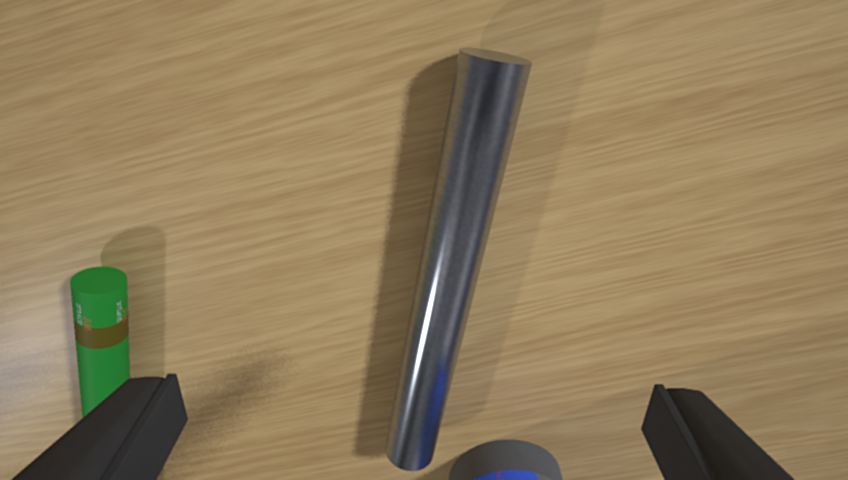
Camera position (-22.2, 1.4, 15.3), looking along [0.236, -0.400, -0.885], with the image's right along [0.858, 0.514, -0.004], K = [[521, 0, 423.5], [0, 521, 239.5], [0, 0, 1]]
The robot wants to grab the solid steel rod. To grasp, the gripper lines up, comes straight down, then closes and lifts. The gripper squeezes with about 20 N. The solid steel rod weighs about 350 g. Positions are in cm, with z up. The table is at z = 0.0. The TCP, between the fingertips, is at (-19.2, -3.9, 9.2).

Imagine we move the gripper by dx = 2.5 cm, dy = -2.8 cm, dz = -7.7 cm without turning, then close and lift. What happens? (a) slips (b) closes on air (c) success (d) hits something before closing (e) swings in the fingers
a
